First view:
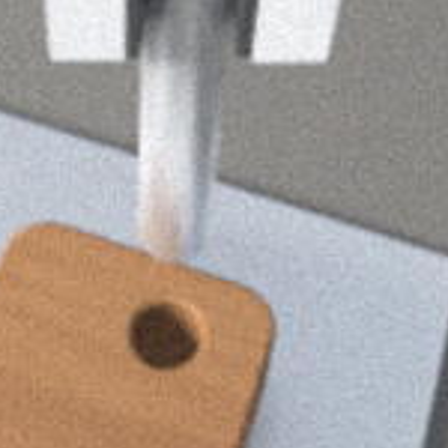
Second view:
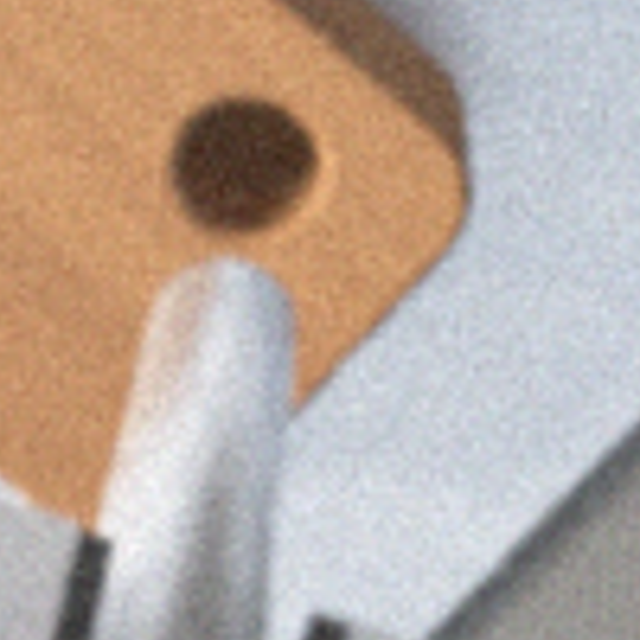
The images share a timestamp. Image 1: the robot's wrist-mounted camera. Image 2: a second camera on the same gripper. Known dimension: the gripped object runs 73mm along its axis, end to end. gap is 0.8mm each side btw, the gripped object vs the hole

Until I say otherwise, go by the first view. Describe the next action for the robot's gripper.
It's lined up and straight, so guide it straight in.
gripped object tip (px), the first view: (174, 231)
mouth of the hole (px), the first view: (167, 332)
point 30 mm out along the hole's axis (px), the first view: (171, 248)
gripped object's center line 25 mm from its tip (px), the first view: (179, 139)
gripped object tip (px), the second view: (224, 328)
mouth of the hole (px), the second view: (249, 169)
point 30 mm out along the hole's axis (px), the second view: (226, 299)
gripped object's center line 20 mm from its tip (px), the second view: (203, 449)
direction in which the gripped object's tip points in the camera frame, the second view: [0.00, -0.27, 0.96]
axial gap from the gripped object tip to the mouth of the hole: 35.5 mm
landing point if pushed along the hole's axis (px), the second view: (252, 170)
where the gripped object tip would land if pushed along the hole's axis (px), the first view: (168, 332)
